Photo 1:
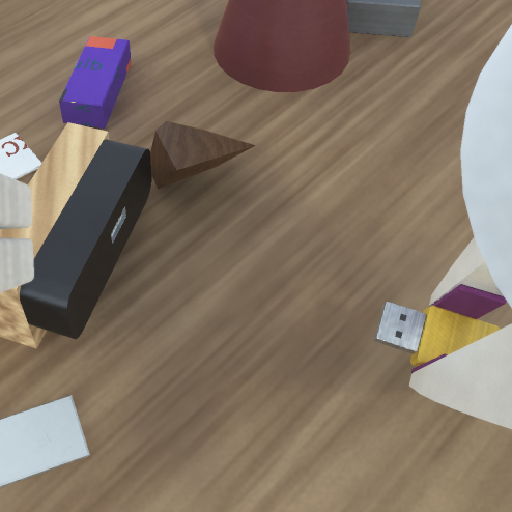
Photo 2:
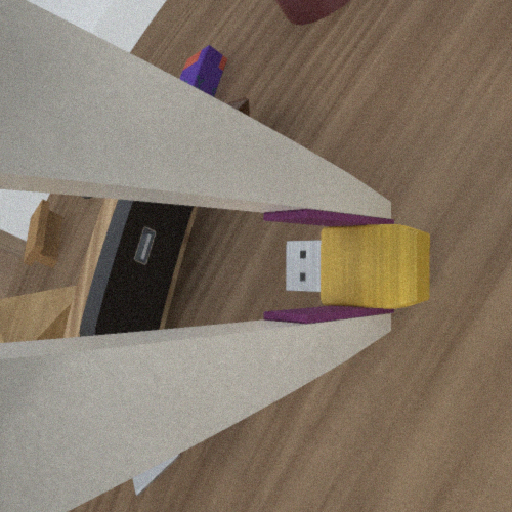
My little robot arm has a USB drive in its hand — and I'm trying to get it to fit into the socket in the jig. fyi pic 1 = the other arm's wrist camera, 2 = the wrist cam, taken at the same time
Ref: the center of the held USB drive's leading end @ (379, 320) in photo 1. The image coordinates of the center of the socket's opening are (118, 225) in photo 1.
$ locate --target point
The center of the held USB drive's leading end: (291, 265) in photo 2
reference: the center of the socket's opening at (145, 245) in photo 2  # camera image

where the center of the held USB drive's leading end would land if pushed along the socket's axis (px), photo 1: (106, 245)
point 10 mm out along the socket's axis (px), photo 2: (157, 244)
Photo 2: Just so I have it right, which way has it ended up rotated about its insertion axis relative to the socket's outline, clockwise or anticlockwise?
Anticlockwise
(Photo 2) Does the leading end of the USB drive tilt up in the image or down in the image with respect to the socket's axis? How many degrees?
up, 2°
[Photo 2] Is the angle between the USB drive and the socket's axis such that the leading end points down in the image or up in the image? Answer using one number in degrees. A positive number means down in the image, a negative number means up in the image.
-2
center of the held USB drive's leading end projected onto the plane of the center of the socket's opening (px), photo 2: (133, 272)
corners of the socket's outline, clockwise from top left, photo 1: (124, 207), (125, 216), (112, 243), (111, 233)
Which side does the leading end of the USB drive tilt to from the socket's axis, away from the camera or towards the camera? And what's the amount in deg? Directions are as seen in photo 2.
towards, 6°
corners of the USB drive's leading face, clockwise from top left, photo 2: (285, 240), (297, 241), (297, 290), (285, 290)
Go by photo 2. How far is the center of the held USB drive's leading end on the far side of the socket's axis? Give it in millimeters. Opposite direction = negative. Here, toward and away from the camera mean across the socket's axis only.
-5.6
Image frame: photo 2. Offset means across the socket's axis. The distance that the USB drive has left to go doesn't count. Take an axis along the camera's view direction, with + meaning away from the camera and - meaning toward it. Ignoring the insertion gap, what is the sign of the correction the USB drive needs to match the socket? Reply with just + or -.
+
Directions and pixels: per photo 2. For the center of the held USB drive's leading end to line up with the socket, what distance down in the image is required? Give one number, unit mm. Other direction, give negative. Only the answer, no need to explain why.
-9.1
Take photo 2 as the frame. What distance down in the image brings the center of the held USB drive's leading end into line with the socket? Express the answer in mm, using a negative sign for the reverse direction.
-9.1
